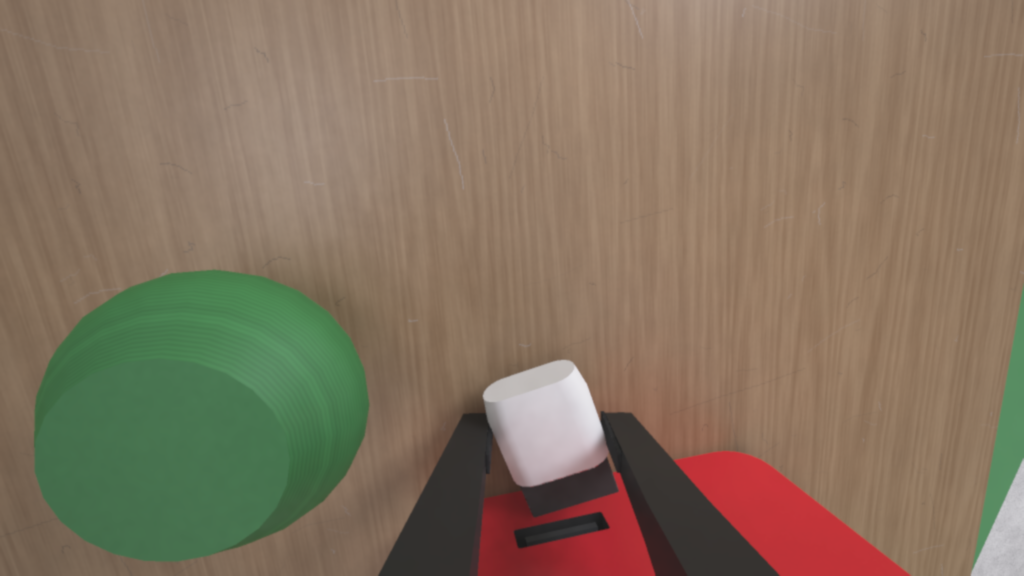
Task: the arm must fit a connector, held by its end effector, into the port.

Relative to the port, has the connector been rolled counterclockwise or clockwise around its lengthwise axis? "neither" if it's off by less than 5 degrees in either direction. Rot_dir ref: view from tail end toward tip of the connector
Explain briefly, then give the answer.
Across its tip, its midline runs from (532, 510) to (616, 484)
Matched to the port, that would run from (534, 516) to (614, 478)
So it's rolled about 11° clockwise
Final answer: Clockwise
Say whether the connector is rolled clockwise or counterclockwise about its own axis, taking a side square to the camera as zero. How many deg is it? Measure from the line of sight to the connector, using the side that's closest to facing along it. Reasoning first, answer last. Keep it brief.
Across its tip, its midline runs from (532, 510) to (616, 484)
Square to the camera, that would run from (533, 514) to (615, 480)
So it's rolled about 8° clockwise
Final answer: 8 degrees clockwise
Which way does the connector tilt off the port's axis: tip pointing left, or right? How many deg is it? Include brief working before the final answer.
Tip at (574, 497)
30 mm back along its center line: (536, 402)
If it were straight, that would be at (568, 391)
The difference has a component of 32.0 px left
At about 4.1 px/mm, that's 32.0 / 4.1 = 7.8 mm
Its tail end leans asin(7.8 / 30) = 15° that way, so its tip points right
Final answer: 15 degrees right
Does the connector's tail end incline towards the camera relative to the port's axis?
Yes
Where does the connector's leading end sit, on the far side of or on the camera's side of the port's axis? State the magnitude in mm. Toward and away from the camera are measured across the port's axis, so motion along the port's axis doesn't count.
6.2 mm to the far side
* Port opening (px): (561, 529)
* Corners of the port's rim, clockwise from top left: (513, 530), (601, 511), (610, 528), (518, 549)
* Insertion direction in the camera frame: [0.08, 0.97, 0.22]
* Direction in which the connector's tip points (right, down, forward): [0.34, 0.90, 0.27]
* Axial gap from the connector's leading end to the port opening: 4.2 mm
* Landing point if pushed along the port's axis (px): (575, 511)
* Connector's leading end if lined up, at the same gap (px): (560, 515)
